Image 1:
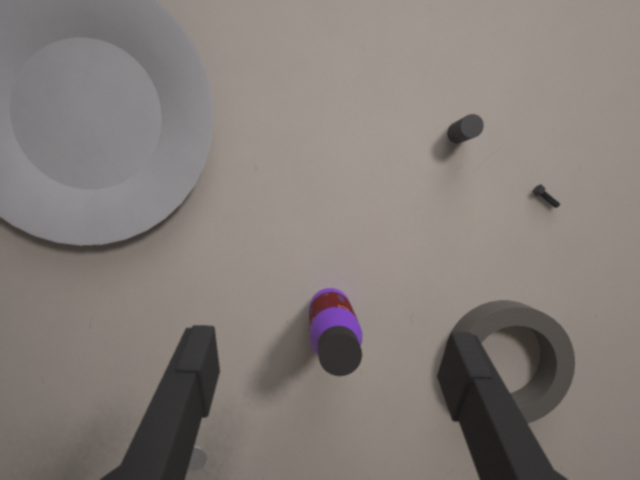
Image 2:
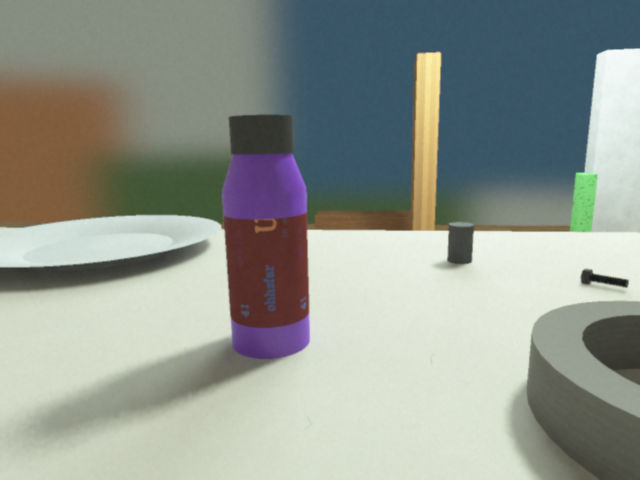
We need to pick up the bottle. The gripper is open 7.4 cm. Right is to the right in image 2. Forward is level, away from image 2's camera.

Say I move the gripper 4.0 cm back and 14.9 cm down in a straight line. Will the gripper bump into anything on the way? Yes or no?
No
